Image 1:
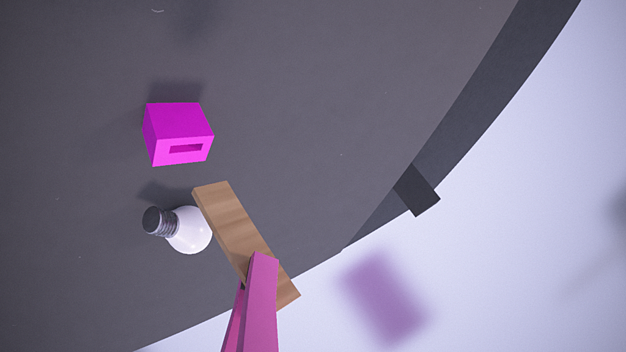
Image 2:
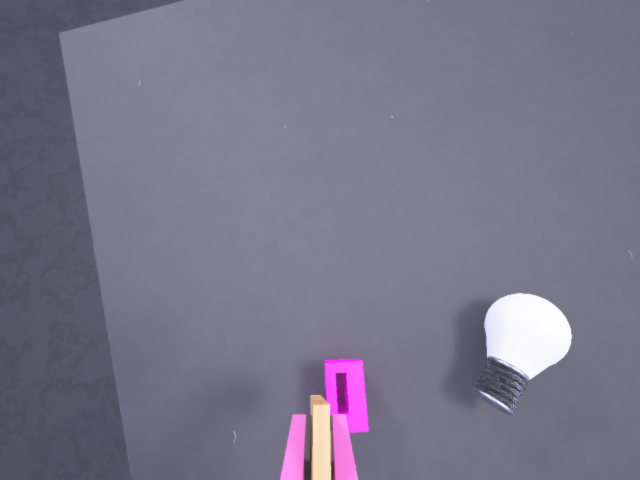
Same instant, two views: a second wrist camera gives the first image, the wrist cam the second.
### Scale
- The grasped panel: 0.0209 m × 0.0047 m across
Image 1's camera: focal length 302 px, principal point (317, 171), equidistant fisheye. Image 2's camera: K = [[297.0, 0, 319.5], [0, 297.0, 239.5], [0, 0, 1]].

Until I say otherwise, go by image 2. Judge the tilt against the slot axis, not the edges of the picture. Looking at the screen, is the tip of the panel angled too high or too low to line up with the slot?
Too low
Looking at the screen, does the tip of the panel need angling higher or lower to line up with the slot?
Higher
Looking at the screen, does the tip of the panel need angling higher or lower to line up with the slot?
Higher
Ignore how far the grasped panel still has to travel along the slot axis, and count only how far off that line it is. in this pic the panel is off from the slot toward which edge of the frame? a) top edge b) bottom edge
b
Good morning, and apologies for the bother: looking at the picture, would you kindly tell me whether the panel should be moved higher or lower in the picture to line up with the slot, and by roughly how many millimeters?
Higher, by 6 mm
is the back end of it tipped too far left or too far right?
right
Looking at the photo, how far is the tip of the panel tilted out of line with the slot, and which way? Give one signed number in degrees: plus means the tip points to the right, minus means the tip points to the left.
-2.2°
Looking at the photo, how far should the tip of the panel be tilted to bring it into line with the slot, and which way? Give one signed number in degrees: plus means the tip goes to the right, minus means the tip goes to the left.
2.2°
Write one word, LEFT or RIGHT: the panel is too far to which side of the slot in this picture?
LEFT
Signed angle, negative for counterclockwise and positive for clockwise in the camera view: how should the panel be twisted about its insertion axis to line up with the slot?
-2.7°
